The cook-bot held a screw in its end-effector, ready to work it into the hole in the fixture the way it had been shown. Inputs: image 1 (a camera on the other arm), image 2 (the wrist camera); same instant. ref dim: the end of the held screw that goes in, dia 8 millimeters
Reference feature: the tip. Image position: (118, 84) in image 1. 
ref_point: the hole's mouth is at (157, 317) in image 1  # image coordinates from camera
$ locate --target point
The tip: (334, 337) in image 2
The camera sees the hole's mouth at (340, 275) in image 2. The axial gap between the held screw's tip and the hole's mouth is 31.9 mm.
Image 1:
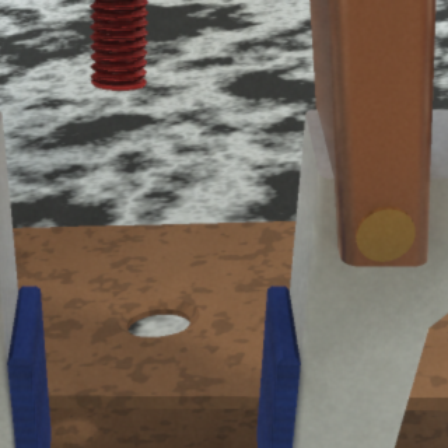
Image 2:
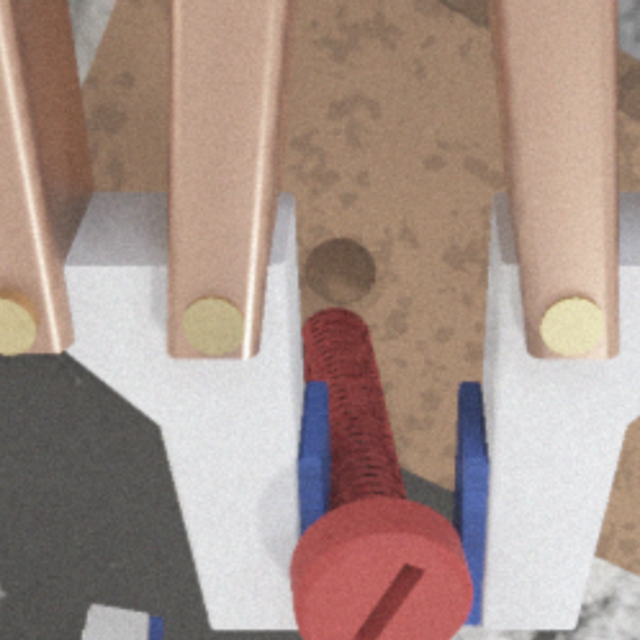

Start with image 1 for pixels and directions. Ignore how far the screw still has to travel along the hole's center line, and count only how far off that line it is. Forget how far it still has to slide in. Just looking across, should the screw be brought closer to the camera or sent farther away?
closer

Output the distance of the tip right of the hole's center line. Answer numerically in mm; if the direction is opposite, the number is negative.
-2

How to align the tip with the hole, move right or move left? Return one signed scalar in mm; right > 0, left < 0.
+2

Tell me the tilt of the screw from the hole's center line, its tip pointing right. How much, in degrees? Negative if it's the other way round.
-7

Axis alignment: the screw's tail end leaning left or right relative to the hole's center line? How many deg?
Right, 7 degrees

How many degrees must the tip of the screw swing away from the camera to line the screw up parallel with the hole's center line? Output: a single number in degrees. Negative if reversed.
+2
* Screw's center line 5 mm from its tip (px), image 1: (118, 46)
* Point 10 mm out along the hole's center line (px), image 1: (151, 254)
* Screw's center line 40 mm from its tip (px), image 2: (378, 573)
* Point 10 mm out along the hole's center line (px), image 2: (337, 312)
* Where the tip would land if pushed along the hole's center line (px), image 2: (342, 210)
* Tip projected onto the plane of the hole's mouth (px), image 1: (142, 294)
